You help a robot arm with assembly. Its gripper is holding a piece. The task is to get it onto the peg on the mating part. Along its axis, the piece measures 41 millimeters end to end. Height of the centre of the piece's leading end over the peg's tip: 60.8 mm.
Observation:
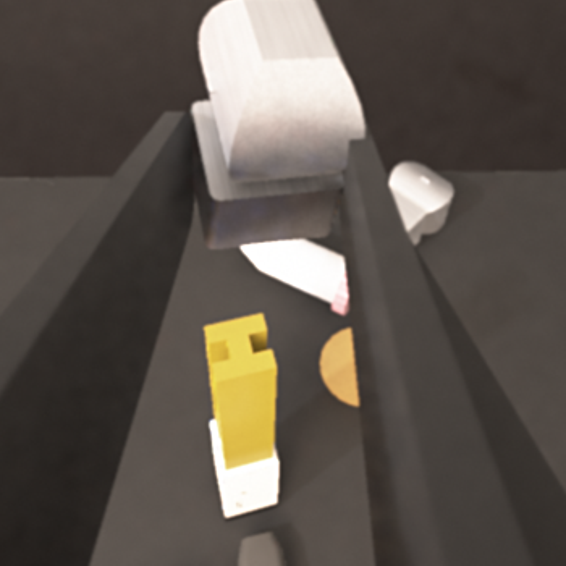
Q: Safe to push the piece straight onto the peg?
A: Not yet. Tilt the piece's rear end 7 deg to the left, pivoting on its leading end. Move the piece 4.7 mm to the left and 1.2 mm toward the viewer. Then guide it straight on.
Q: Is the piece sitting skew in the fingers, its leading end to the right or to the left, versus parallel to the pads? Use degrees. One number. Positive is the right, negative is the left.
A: -9
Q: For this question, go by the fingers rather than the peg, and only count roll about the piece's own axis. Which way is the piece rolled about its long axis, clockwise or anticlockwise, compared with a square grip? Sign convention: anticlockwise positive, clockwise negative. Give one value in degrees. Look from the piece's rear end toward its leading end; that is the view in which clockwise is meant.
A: 15
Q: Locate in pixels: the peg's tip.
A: (239, 346)
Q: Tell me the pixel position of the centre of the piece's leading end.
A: (257, 193)
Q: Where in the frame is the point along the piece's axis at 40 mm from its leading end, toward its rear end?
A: (286, 31)
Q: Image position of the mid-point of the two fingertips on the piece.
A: (267, 154)
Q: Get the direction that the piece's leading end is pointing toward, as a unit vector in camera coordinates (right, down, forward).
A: [-0.16, 0.71, 0.69]
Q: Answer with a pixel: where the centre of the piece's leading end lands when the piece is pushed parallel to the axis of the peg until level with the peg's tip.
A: (258, 341)
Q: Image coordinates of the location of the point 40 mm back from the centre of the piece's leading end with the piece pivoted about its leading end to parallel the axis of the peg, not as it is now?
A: (256, 33)
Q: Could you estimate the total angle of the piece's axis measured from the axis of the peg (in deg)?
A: 7 deg
